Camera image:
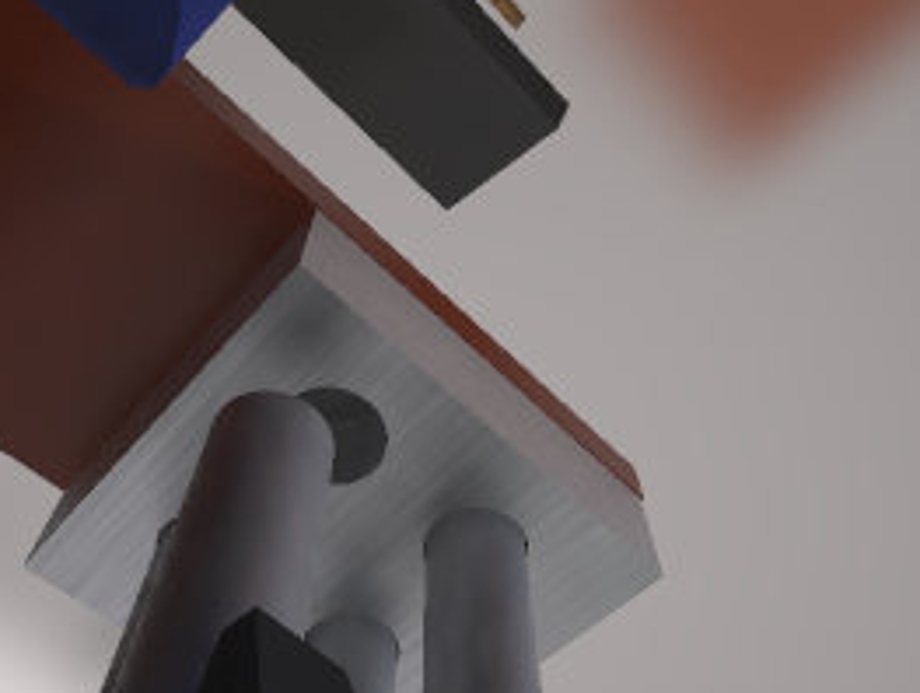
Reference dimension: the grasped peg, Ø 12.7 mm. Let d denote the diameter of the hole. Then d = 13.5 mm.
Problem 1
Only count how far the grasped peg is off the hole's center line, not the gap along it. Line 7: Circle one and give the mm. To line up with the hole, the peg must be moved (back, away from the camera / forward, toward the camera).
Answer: Back, away from the camera, 5.7 mm

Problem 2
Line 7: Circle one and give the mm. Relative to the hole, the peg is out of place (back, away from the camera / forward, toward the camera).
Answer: Forward, toward the camera, 5.7 mm

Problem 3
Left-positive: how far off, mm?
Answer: 6.0 mm

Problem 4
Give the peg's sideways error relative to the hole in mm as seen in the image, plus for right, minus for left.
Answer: -6.0 mm

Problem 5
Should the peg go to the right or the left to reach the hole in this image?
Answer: The right
